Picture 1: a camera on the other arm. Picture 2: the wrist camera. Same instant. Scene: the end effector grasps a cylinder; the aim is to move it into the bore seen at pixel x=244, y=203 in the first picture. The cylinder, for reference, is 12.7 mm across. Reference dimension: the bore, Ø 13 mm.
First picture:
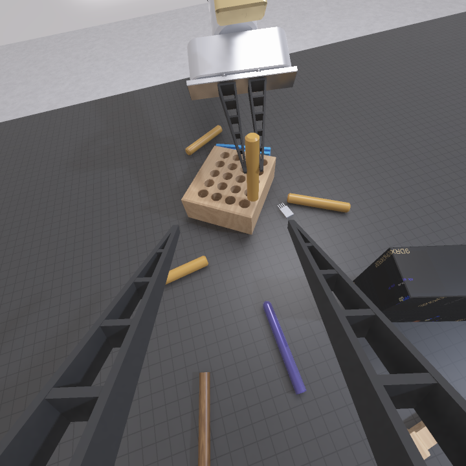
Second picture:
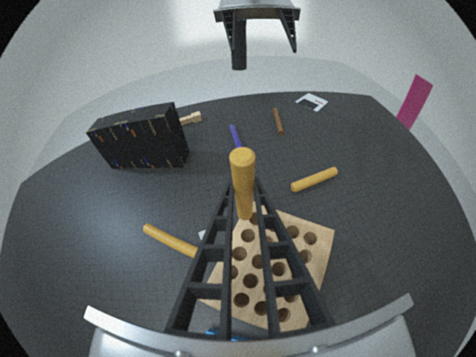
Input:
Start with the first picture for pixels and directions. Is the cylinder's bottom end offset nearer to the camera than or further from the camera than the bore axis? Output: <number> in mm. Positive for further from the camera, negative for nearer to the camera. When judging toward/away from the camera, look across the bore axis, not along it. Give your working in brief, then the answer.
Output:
The first picture: tip at (253, 198), bore at (244, 203)
The second picture: tip at (245, 214), bore at (255, 218)
Let g be the gap along the axis, d the offset away from the first picture's camera, and s the offset to the right in the first picture
s ≈ 9.9 mm
In the first picture it looks 4.9 mm out along the axis: 0.63 g + 0.78 d - 0.02 s = 4.9
In the second picture it looks 2.4 mm out along the axis: 0.4 g - 0.92 d - 0.05 s = 2.4
Solving: g = 7.8 mm, d = 0.2 mm
Answer: 0.2
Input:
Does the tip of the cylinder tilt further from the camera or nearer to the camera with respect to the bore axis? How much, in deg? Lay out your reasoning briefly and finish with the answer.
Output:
If it were straight, the cylinder would be seen about 40° from end-on
It's seen about 43° from end-on
Its top leans 43 - 40 = 3° further from the camera, so its tip points nearer to the camera
Answer: 3° nearer
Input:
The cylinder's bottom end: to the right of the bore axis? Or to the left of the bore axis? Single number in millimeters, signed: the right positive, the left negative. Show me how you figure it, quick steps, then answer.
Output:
Tip at (253, 198), bore at (244, 203)
Gap along the axis ≈ 7.9 mm
Pushed straight in, it lands at (253, 202)
Its miss has a component of 8.5 px to the right
Scale that way ≈ 0.86 px/mm
Offset = 8.5 / 0.86 = 9.9 mm
Answer: 9.9
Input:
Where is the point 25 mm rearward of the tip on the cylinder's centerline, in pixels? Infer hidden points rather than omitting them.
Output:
(252, 182)
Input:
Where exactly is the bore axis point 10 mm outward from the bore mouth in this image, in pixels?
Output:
(244, 197)
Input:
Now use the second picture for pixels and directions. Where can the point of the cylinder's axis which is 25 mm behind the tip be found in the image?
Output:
(244, 202)
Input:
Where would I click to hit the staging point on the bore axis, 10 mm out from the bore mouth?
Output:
(256, 213)
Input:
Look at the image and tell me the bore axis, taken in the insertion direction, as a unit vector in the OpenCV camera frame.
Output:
[0.03, 0.57, 0.82]
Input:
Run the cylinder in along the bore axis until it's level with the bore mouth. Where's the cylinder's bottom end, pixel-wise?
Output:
(245, 218)
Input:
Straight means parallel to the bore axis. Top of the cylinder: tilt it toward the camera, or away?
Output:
Away
